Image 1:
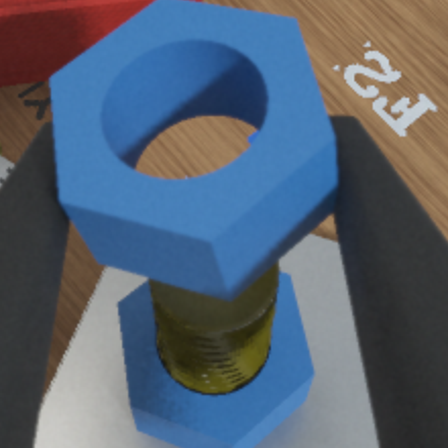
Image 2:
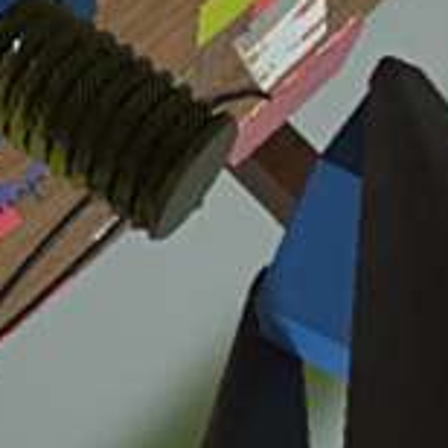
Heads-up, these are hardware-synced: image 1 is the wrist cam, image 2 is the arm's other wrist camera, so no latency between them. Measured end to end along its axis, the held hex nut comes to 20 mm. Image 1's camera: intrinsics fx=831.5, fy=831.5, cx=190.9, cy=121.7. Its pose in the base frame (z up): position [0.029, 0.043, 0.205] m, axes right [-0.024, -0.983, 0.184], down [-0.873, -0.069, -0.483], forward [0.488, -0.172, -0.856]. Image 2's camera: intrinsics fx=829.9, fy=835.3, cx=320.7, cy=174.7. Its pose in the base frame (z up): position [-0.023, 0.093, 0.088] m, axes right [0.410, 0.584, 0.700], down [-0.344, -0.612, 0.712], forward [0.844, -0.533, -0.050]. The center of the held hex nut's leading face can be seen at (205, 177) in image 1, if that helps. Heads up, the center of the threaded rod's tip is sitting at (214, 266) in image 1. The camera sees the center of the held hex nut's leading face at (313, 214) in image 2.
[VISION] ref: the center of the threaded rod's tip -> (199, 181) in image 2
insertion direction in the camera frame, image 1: [0.02, 0.56, 0.83]
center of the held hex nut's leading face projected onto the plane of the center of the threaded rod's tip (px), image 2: (225, 156)
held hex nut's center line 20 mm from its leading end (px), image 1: (184, 107)
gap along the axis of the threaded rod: 17 mm
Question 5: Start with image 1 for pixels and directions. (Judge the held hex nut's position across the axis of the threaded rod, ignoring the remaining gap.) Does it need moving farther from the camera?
No.
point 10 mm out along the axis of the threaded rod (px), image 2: (252, 216)
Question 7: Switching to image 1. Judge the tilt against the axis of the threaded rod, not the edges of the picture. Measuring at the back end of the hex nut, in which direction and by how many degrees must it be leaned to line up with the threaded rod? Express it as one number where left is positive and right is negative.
-9°
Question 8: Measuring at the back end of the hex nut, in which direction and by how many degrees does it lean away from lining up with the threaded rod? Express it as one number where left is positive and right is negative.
+9°
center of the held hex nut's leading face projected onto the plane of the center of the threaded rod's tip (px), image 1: (206, 225)
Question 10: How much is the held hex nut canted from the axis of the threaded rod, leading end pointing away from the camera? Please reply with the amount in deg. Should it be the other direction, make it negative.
-1
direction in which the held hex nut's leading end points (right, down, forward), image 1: [0.17, 0.56, 0.81]
